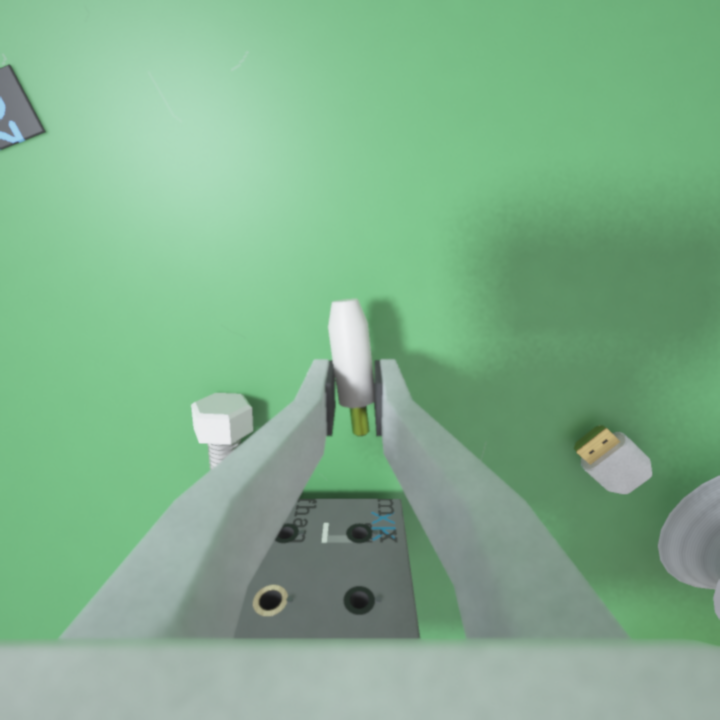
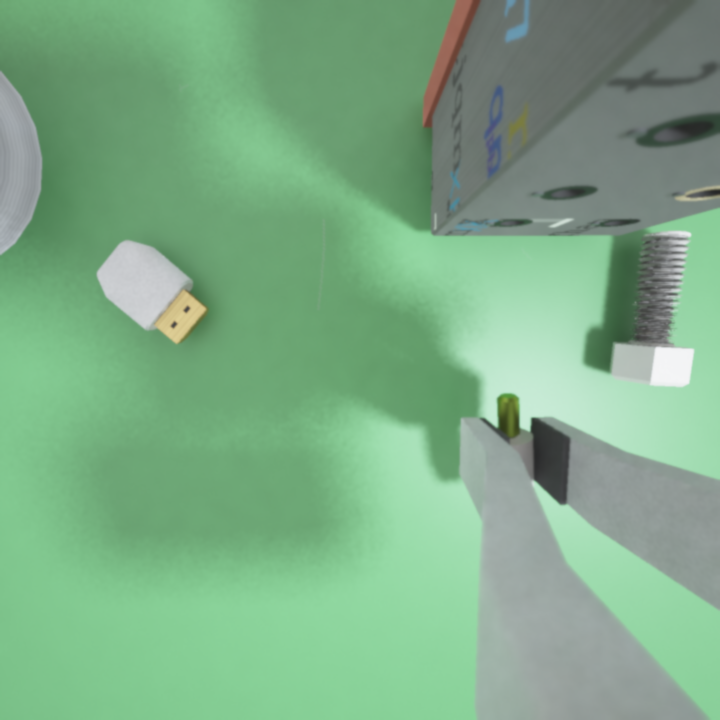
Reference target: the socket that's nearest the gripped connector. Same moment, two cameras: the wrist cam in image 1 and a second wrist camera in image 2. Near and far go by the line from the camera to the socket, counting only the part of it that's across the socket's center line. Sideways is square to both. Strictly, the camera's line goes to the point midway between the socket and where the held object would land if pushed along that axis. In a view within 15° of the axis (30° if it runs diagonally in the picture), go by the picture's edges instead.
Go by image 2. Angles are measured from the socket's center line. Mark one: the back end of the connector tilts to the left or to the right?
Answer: right

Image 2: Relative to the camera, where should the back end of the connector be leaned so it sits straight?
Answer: Toward the camera

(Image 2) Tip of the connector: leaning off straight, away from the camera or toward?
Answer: Toward

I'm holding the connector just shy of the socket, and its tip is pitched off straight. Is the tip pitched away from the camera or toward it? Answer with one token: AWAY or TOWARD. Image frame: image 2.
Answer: TOWARD

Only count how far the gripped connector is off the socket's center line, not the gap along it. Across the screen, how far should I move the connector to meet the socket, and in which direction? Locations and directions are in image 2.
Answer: 0.6 mm to the left

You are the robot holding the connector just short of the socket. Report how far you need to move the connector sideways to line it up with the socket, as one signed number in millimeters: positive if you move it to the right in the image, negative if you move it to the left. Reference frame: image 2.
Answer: -0.6 mm

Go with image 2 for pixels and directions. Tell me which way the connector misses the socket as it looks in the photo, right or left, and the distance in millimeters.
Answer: Right, 0.6 millimeters

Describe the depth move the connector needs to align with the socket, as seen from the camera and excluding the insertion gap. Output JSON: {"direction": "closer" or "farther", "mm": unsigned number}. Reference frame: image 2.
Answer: {"direction": "farther", "mm": 3.3}

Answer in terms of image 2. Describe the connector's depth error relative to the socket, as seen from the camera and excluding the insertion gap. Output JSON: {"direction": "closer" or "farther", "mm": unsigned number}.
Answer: {"direction": "closer", "mm": 3.3}
